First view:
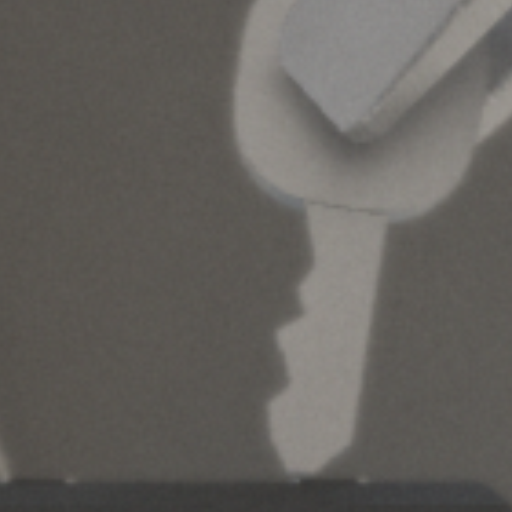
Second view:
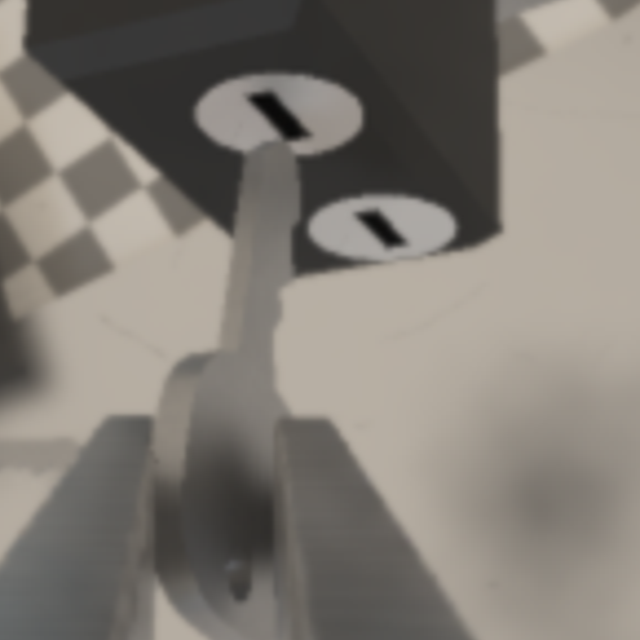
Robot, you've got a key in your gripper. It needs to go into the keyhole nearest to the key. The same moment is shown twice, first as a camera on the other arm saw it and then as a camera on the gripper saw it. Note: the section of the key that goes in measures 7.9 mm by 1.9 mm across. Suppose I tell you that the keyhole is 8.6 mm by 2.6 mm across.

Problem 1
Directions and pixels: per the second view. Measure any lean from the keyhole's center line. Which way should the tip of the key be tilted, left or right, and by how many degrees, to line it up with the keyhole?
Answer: Left, 5.0 degrees
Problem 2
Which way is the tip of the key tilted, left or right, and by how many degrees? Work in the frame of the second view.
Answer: Right, 5.0 degrees
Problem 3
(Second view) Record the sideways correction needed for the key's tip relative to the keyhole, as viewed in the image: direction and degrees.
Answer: Left, 5.0°
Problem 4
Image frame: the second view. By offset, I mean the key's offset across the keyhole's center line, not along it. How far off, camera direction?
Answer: 2.2 mm too far from the camera.
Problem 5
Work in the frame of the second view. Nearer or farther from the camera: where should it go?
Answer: nearer
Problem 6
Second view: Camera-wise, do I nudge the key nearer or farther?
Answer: nearer
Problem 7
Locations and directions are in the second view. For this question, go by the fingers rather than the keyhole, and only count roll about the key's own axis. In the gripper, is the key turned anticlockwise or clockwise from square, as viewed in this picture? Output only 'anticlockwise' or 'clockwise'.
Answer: anticlockwise
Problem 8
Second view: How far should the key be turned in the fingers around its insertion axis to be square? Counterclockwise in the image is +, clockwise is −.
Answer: -26.0°
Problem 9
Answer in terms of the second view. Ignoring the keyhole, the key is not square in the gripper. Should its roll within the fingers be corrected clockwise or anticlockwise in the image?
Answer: Clockwise
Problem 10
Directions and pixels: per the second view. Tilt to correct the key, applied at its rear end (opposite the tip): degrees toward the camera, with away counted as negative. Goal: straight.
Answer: -7.6°
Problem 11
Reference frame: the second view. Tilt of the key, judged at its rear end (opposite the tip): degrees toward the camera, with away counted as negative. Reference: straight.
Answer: 7.6°
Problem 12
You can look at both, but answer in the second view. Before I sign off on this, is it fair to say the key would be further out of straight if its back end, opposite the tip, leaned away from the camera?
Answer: No
